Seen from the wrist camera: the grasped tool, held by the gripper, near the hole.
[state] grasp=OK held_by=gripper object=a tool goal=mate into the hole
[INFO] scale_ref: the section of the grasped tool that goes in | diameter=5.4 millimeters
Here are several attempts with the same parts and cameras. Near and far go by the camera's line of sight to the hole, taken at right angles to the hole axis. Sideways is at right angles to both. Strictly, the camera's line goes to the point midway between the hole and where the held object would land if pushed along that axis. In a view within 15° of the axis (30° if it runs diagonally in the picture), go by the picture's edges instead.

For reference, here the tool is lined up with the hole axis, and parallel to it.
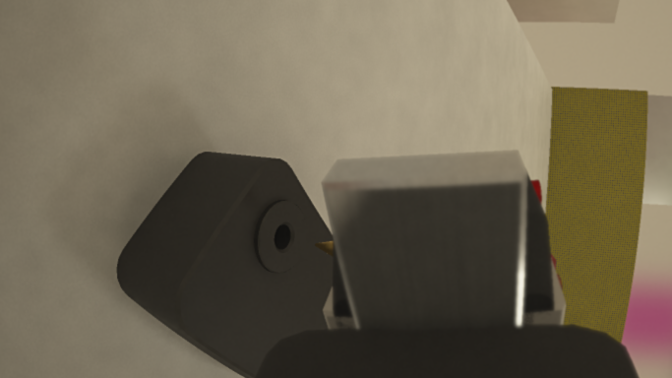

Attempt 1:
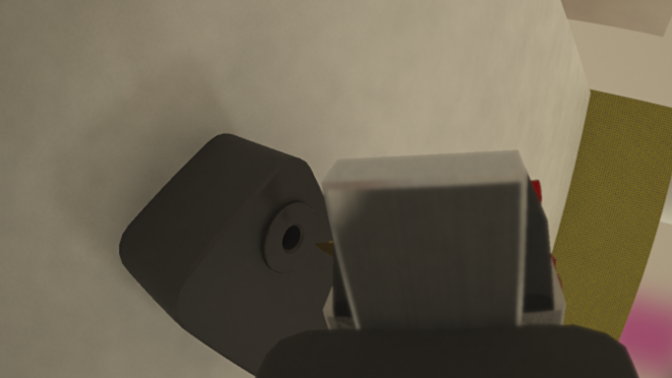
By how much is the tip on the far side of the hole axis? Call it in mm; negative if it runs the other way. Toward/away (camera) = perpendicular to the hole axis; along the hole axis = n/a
+1

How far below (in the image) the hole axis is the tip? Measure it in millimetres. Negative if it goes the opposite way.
-1

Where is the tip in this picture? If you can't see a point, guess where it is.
[315, 244]

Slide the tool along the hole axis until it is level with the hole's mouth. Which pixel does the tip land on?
[297, 235]
